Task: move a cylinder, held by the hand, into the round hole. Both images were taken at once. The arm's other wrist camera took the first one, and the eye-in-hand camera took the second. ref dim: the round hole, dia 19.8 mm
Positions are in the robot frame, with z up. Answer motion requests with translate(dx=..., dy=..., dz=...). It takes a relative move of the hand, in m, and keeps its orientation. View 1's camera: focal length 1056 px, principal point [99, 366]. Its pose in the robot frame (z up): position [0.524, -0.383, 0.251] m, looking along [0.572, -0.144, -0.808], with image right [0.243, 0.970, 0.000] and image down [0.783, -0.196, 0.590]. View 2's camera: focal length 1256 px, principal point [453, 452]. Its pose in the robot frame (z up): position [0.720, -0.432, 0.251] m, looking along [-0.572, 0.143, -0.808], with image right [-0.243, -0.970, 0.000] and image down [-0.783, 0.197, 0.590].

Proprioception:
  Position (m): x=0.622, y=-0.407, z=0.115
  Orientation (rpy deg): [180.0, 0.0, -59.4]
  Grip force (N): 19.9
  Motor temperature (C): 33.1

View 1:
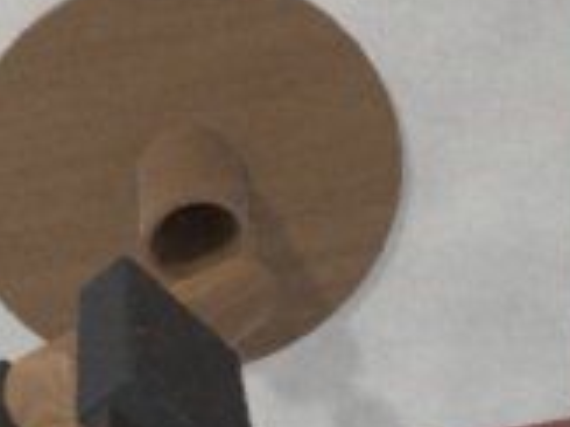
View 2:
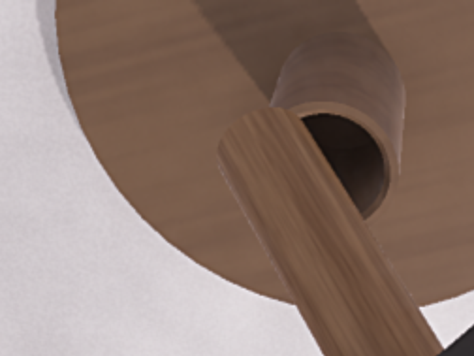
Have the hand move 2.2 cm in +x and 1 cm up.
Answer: translate(dx=0.022, dy=0.000, dz=0.010)
